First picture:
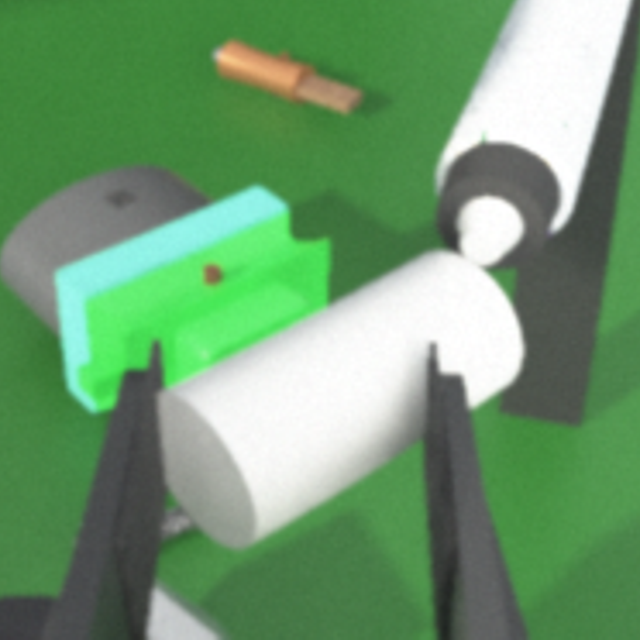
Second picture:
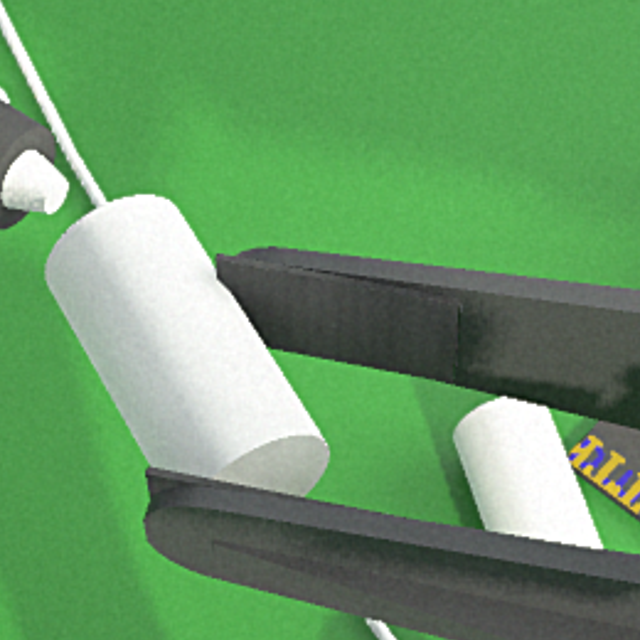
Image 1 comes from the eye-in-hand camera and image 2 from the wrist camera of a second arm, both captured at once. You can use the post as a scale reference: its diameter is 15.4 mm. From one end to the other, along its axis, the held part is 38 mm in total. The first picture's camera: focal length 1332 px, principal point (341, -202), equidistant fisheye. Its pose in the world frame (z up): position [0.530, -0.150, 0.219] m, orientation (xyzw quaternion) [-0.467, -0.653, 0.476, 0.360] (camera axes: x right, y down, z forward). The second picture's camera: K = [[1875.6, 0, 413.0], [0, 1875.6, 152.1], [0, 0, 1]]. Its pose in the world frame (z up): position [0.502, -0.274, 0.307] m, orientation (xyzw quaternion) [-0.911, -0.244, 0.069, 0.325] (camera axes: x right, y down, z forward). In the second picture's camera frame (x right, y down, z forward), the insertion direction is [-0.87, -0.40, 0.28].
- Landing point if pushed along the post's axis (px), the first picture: (478, 283)
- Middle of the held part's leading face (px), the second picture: (113, 247)
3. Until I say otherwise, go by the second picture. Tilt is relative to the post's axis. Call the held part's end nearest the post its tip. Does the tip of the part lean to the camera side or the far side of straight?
It leans to the far side, by 16°.
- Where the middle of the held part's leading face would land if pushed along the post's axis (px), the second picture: (61, 221)
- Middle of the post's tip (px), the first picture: (480, 248)
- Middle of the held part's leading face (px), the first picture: (463, 321)
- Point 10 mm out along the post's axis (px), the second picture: (124, 230)
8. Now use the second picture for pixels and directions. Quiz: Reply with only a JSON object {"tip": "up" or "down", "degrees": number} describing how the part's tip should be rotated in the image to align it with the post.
{"tip": "down", "degrees": 26}
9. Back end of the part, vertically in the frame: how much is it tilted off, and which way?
26°, down
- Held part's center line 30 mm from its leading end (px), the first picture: (262, 437)
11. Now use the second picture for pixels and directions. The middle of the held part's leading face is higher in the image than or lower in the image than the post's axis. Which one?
Lower
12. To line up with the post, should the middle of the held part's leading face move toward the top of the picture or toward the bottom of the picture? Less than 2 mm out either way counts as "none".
Up
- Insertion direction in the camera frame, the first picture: [0.31, -0.27, 0.91]
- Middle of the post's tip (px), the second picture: (56, 196)
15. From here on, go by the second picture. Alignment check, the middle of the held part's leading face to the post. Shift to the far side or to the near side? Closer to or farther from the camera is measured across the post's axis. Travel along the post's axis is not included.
Near side
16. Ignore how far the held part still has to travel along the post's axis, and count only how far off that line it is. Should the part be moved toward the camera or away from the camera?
toward the camera
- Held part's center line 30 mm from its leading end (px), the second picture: (225, 433)
